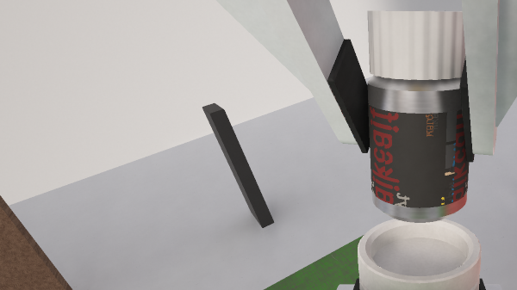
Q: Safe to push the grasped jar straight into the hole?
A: Yes. It's lined up and straight, so slide it straight in.
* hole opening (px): [419, 243]
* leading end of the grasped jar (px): [419, 204]
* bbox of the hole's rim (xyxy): [370, 220, 468, 272]
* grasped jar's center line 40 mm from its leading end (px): [420, 28]
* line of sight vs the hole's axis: 58.4°
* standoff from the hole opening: 11.1 mm
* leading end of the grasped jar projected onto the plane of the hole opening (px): [419, 244]
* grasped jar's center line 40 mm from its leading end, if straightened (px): [419, 28]
